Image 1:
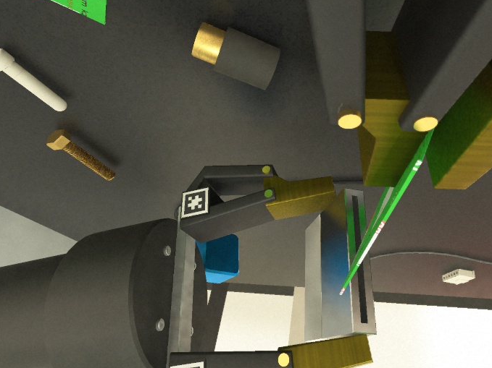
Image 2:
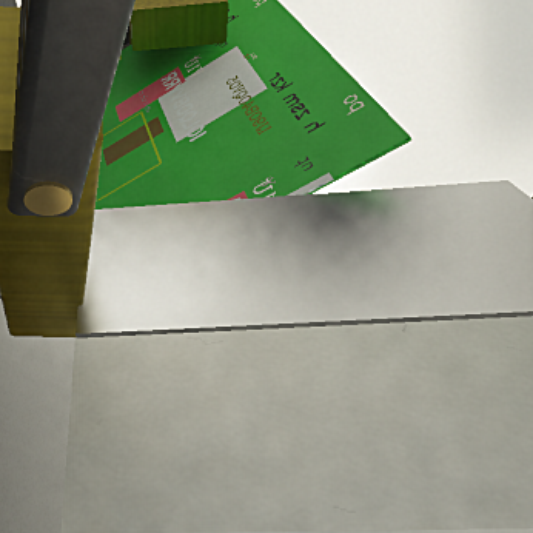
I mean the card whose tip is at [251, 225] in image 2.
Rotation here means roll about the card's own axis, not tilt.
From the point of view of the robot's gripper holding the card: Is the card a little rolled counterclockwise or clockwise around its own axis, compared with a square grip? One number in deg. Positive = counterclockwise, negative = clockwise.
-27
